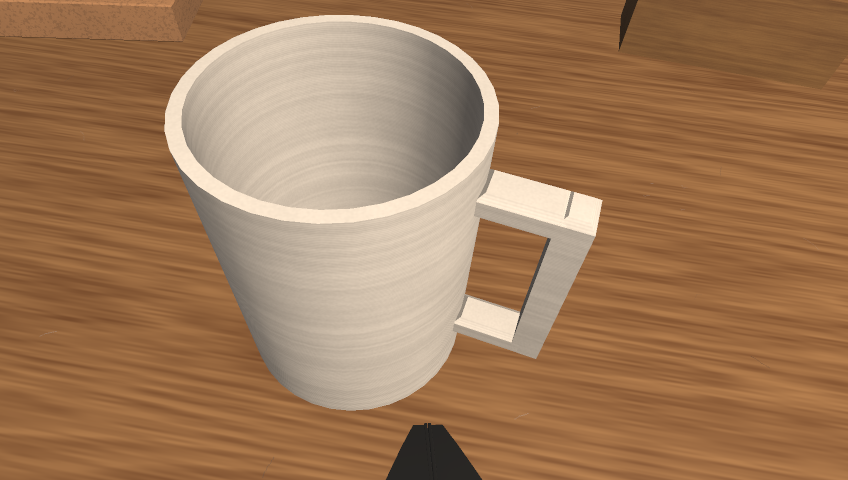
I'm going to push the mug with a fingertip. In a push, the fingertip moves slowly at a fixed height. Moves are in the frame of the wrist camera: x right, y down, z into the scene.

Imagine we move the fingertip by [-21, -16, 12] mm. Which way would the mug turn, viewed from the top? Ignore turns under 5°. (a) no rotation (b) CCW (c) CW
c

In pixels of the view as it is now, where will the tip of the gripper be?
[361, 369]

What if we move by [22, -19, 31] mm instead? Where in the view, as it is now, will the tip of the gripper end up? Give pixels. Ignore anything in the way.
[486, 348]

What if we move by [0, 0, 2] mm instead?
[427, 429]

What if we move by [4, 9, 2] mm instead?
[439, 460]
